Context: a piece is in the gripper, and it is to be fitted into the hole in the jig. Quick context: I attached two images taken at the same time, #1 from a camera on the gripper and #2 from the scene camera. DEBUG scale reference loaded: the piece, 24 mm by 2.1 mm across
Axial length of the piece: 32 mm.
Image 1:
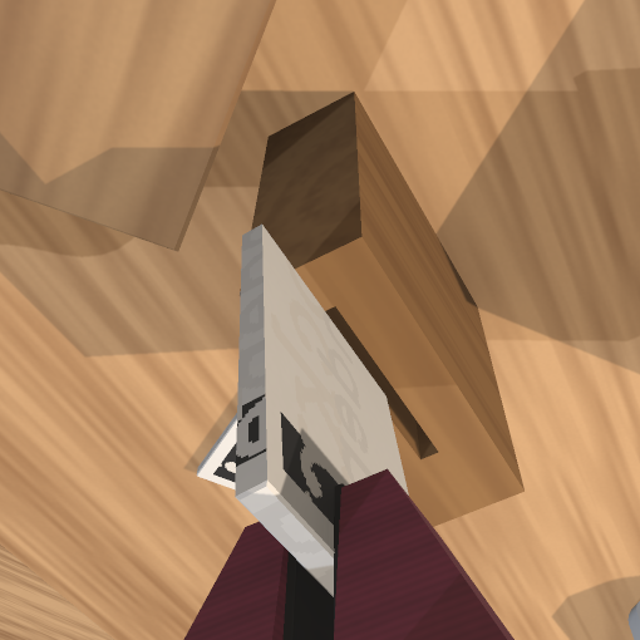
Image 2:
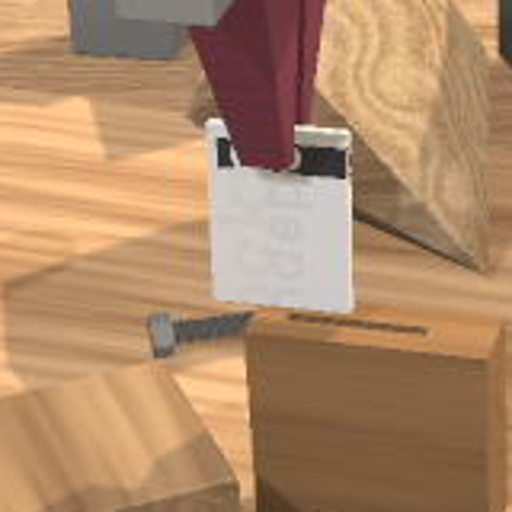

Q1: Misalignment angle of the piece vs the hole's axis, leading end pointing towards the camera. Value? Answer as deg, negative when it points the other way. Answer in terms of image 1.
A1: -3.0
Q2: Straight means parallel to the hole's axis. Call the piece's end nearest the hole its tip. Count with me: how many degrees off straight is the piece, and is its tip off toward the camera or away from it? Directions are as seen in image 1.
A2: 3.0 degrees, away from the camera.
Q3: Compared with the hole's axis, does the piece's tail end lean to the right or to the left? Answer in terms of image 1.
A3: right
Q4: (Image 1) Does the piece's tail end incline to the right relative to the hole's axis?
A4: yes
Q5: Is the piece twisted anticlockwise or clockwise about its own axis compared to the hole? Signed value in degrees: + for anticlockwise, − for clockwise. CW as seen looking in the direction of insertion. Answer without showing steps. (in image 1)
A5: 0.0
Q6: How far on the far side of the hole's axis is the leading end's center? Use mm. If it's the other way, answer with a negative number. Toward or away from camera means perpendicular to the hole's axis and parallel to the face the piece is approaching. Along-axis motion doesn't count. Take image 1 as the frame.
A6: -11.2
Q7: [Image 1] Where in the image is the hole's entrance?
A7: (381, 389)
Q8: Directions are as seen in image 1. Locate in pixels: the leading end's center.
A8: (319, 321)
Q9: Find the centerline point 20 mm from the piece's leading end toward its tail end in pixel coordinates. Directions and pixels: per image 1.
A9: (338, 466)
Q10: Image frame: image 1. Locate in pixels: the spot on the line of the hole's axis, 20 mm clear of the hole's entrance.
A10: (392, 542)
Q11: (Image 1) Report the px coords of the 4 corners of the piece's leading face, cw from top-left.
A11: (242, 234), (262, 223), (386, 395), (368, 404)
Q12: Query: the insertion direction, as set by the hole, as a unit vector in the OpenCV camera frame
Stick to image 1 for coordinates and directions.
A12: [-0.07, -0.56, 0.83]
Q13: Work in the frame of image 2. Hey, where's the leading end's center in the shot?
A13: (282, 305)
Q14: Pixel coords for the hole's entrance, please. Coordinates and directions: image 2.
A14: (356, 324)
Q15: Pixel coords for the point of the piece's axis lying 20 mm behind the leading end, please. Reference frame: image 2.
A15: (279, 194)
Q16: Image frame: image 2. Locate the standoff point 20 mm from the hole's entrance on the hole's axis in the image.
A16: (351, 219)
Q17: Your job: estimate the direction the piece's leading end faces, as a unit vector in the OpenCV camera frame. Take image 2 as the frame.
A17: [0.02, 0.88, 0.48]
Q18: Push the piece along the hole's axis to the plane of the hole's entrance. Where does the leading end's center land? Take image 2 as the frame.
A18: (283, 316)
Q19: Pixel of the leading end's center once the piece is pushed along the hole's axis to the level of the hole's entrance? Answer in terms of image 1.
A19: (320, 307)
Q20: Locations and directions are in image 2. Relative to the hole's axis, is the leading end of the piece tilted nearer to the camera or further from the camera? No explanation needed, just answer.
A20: nearer
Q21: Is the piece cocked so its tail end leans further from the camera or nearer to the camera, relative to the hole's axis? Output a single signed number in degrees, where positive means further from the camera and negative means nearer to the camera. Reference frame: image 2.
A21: 5.9
